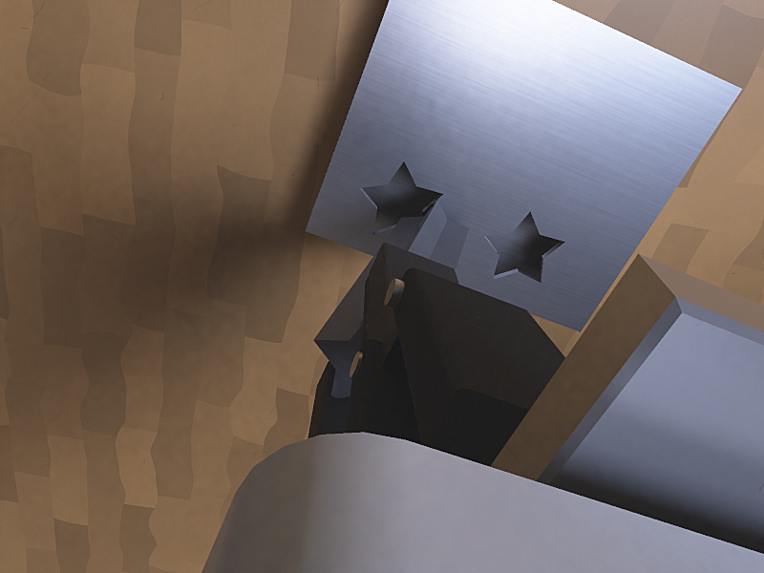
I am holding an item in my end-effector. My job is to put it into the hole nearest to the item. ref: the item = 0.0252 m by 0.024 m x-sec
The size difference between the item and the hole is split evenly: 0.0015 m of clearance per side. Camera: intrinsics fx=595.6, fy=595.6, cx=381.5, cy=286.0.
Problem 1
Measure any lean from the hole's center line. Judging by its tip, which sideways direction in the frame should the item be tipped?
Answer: Left
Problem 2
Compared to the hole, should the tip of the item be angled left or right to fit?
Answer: Left.
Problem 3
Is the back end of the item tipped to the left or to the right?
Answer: left
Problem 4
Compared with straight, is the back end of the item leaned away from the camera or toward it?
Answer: Toward the camera
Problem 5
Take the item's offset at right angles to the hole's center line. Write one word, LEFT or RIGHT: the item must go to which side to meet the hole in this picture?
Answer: LEFT
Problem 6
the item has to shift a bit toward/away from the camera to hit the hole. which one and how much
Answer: toward, 11.1 mm
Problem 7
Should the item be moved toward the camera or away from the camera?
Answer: toward the camera
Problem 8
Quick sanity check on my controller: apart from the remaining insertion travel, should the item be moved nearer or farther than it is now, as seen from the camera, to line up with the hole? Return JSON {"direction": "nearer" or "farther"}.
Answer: {"direction": "nearer"}
